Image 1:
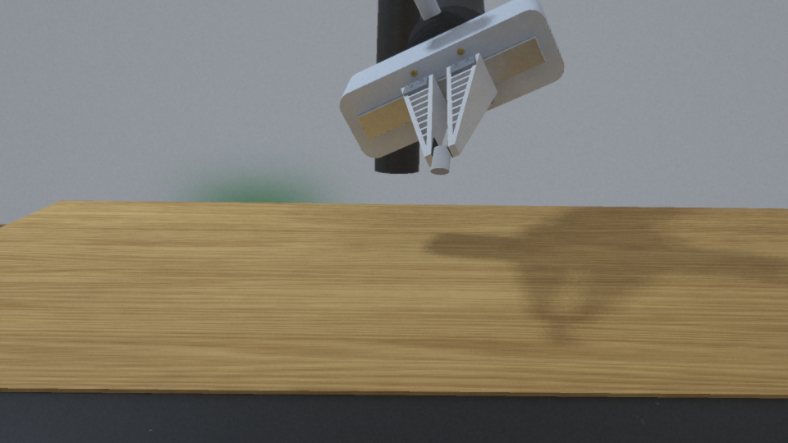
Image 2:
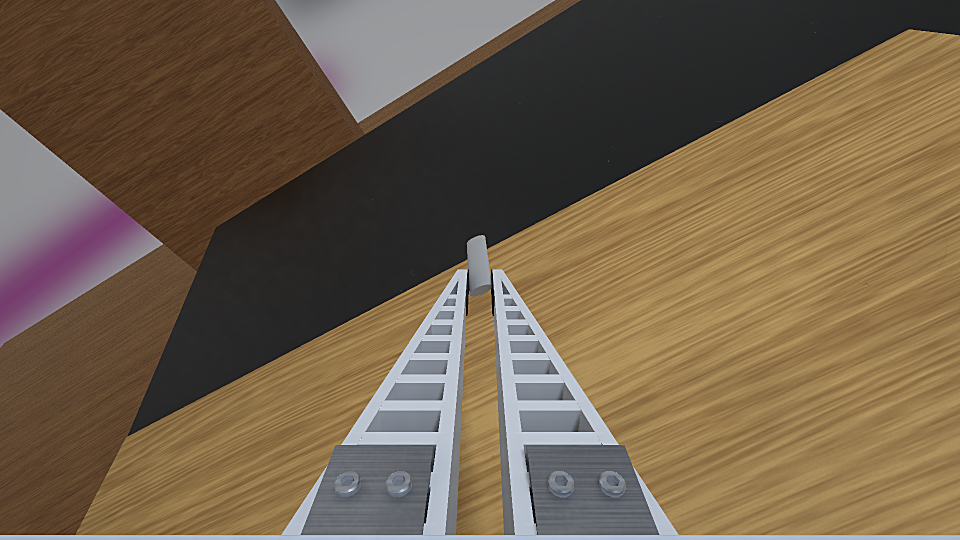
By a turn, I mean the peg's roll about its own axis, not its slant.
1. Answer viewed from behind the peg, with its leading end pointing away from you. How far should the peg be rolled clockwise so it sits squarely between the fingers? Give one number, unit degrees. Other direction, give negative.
25.5
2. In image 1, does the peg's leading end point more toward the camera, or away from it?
toward
